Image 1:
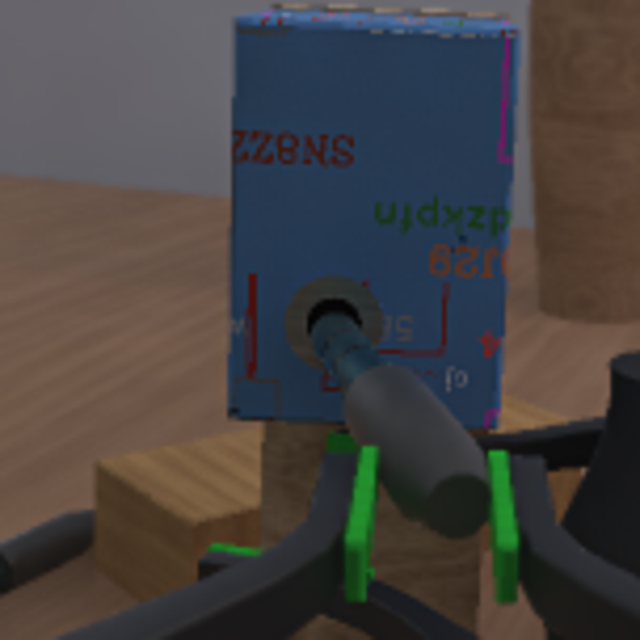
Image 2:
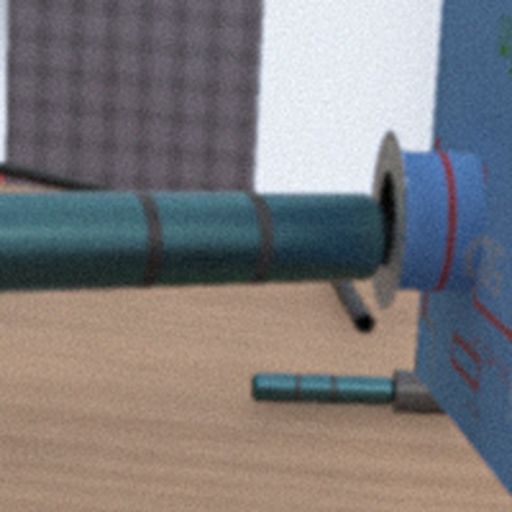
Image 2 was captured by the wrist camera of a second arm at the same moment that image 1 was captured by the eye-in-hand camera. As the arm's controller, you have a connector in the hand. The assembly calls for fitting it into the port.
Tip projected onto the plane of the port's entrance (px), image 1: (334, 333)
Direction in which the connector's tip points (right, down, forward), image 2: [0.83, -0.04, 0.56]
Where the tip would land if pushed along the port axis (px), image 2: (385, 236)
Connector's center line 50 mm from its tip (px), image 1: (434, 471)
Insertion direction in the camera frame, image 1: [0.00, -0.19, 0.98]

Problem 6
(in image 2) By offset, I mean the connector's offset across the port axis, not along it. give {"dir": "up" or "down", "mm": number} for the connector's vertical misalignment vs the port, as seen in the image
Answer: {"dir": "down", "mm": 1}

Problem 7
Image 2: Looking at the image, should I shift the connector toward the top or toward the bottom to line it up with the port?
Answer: Shift it toward the top of the image.
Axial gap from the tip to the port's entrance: 1 mm
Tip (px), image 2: (375, 236)
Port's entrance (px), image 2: (386, 219)
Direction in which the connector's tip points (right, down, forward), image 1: [-0.27, -0.19, 0.94]

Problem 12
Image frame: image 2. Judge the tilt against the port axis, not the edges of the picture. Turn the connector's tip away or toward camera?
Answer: toward

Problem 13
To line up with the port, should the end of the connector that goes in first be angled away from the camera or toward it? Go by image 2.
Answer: toward
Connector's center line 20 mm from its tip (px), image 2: (93, 241)
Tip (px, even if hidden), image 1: (333, 335)

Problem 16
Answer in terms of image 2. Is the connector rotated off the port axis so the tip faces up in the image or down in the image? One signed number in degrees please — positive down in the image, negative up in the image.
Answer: -3

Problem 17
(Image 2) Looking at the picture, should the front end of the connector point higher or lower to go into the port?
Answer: lower
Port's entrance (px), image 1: (334, 324)
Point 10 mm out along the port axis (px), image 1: (327, 344)

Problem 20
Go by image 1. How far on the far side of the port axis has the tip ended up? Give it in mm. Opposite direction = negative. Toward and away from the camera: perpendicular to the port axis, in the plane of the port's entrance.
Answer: 1
